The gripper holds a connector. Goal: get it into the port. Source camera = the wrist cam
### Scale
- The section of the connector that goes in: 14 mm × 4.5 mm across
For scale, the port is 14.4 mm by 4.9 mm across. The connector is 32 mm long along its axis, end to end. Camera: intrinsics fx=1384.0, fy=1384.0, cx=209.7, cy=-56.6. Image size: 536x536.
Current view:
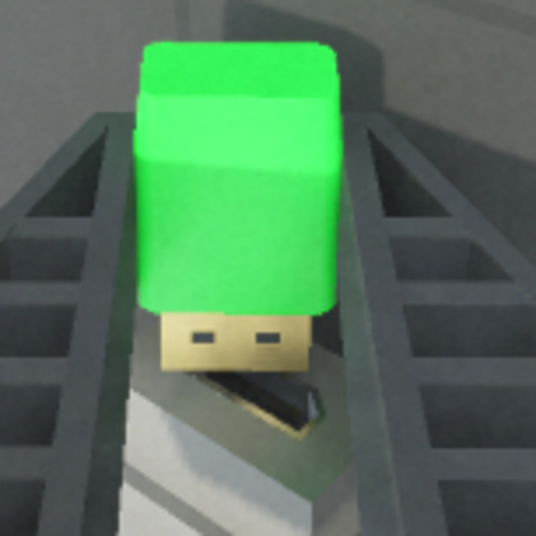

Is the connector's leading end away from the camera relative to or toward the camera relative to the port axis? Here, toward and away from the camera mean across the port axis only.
away

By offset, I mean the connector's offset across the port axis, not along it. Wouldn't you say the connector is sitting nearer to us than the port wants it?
No

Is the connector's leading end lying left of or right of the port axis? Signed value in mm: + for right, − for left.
-1.9

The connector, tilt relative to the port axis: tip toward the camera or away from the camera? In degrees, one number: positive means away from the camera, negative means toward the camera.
0.9

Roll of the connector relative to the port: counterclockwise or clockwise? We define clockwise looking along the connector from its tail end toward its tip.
counterclockwise

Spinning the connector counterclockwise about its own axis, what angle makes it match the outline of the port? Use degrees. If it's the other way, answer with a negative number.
-39.5

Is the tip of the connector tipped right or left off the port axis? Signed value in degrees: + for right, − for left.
-0.3
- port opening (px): [254, 383]
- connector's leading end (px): [234, 355]
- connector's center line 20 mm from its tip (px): [237, 186]
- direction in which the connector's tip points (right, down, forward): [0.00, 0.90, 0.44]
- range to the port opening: 14.1 cm
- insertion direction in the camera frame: [0.00, 0.91, 0.42]
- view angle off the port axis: 47.4°
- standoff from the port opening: 2.1 mm
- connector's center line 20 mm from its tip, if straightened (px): [236, 184]
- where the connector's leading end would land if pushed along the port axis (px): [234, 372]
